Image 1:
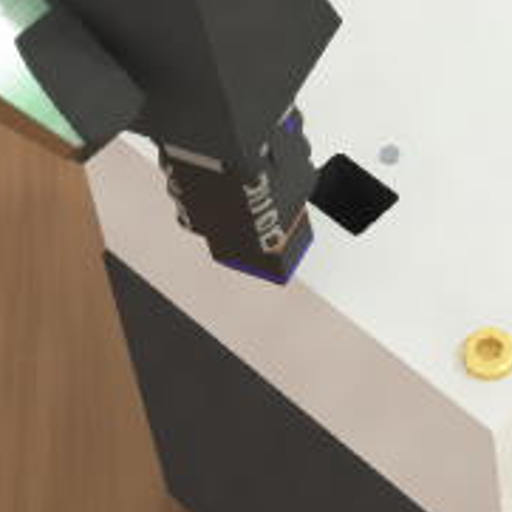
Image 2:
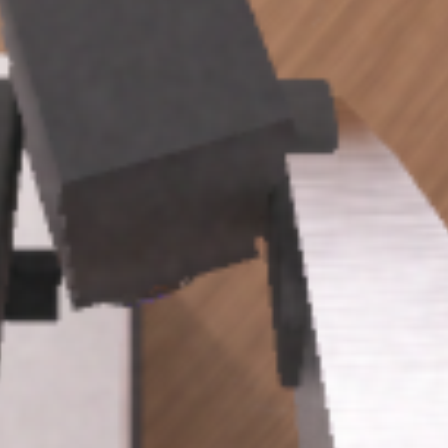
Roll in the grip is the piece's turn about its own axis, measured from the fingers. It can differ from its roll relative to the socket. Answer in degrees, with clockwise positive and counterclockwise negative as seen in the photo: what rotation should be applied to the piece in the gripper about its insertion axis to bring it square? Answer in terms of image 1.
+17°

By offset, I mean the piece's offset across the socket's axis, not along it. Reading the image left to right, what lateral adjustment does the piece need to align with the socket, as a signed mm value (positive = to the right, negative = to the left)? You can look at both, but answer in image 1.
+8.8 mm

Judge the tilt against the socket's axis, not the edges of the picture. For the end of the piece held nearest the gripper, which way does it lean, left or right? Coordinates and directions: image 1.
left

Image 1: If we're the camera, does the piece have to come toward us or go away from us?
away from us

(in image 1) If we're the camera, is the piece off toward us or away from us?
toward us

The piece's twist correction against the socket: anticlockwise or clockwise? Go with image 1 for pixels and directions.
The twist correction is clockwise.

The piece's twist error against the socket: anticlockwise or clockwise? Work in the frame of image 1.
The twist error is anticlockwise.

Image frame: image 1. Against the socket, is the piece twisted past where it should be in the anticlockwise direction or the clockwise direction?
anticlockwise
